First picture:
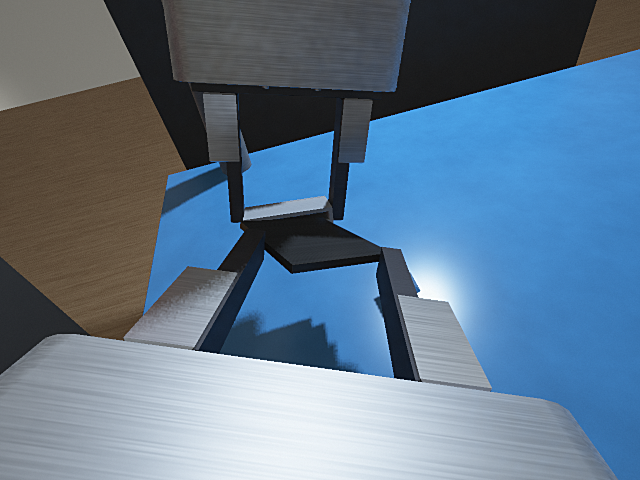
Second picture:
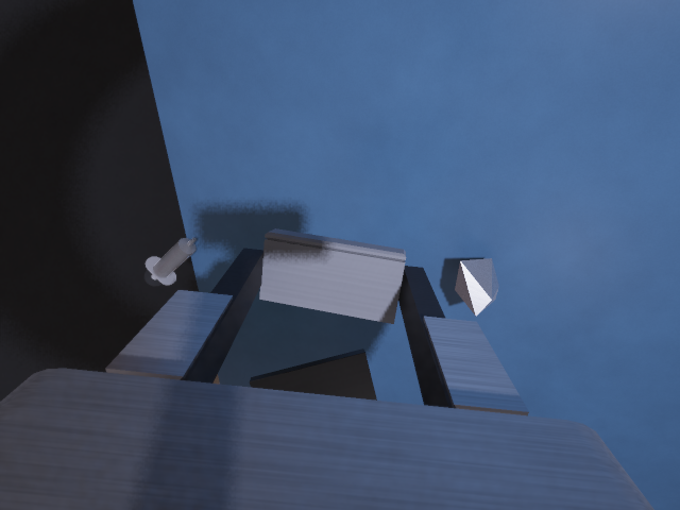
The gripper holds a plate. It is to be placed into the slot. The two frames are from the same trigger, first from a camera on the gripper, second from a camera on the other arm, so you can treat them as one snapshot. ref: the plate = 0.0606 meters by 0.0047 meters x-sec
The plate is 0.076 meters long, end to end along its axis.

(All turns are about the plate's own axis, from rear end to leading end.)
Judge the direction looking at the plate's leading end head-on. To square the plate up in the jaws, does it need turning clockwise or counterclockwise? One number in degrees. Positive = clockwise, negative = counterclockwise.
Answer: -2
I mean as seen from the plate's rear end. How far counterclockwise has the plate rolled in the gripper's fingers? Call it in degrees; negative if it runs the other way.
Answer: 2
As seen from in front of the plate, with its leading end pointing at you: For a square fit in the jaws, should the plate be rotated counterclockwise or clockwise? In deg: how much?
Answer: Counterclockwise, 2 degrees
